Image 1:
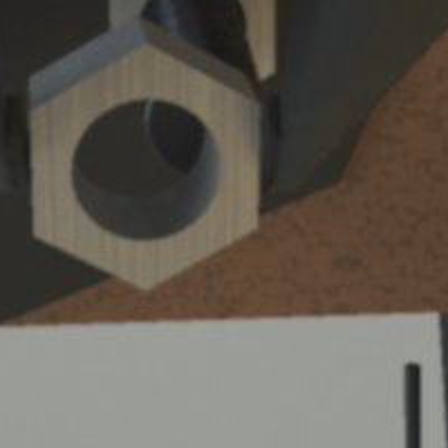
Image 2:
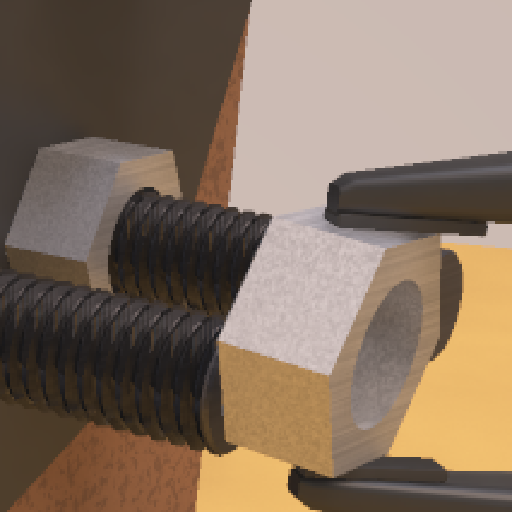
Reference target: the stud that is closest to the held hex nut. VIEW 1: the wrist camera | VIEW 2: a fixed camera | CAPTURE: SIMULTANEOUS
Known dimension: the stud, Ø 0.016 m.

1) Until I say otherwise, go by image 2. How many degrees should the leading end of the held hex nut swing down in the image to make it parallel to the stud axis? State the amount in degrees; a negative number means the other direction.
5
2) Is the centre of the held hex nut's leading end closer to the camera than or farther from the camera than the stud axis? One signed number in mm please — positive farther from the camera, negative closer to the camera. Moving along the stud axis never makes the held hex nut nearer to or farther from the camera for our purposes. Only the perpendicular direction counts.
-2.3
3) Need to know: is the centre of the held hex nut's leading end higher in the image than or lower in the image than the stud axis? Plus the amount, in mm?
8.4 mm higher
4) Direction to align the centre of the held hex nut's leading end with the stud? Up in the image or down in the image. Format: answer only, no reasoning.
Down
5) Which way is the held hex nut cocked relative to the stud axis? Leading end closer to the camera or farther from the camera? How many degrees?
1 degree closer
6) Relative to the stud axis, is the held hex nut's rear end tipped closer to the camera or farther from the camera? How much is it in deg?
1 degree farther
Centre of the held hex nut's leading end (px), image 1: (136, 132)
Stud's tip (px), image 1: (206, 121)
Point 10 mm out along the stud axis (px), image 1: (210, 148)
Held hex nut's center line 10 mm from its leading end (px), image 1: (143, 160)
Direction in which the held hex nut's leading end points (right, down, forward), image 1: [-0.09, -0.34, 0.94]
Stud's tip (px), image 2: (239, 389)
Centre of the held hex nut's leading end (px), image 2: (276, 321)
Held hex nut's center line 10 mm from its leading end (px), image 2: (357, 346)
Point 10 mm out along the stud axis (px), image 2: (319, 408)
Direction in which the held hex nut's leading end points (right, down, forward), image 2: [-0.82, -0.33, 0.48]
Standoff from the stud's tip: 3.6 mm
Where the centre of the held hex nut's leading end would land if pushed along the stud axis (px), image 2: (248, 315)
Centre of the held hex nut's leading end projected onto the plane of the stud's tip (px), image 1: (136, 123)
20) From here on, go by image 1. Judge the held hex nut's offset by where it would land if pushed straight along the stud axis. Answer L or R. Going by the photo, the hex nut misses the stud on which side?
L
